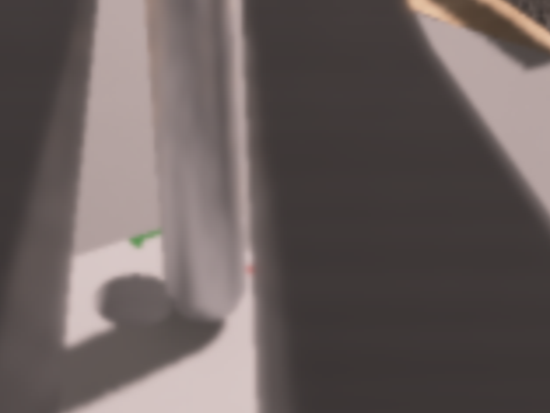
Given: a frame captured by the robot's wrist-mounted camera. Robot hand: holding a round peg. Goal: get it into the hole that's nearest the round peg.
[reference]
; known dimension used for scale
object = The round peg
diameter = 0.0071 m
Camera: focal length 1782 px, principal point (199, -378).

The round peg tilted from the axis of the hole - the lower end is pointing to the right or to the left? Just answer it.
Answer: right

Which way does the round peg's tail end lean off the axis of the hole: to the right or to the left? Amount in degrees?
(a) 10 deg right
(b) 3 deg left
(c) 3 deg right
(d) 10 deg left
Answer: b

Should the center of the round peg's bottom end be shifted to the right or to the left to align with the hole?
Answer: left

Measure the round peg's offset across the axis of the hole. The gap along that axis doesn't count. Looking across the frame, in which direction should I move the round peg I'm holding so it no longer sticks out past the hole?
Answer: To the left.

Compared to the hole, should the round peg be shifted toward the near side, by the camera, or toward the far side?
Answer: Toward the far side, 2.3 mm.

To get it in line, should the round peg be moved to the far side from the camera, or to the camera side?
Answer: To the far side from the camera, 2.3 mm.
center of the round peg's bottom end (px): (208, 313)
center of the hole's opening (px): (134, 299)
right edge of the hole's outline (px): (177, 299)
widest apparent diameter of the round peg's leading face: 38 px
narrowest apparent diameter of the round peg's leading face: 24 px
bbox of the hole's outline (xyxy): [92, 273, 176, 326]
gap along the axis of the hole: 0.2 mm
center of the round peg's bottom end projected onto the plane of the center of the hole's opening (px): (208, 315)
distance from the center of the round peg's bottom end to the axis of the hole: 6.7 mm
